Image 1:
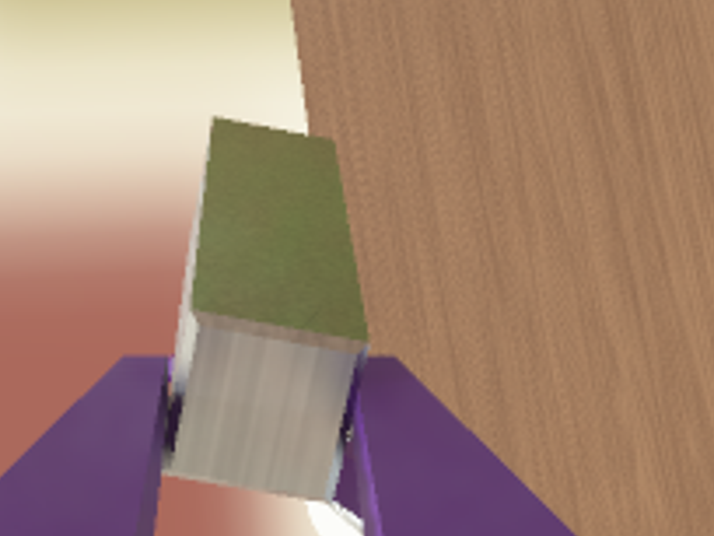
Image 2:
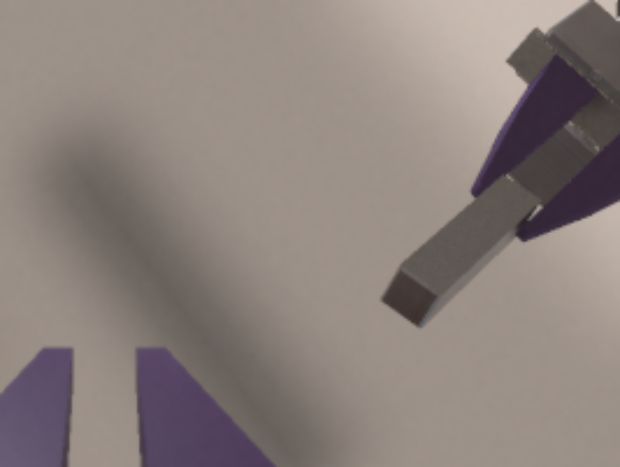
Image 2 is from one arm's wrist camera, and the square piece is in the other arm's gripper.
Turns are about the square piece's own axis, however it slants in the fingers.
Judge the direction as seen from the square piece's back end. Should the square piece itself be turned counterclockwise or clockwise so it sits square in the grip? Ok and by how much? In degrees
Counterclockwise, 11°
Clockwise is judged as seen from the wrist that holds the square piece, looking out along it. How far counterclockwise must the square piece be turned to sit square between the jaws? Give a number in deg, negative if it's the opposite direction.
+11
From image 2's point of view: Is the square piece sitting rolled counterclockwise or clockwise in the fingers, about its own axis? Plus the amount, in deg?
Counterclockwise, 11°
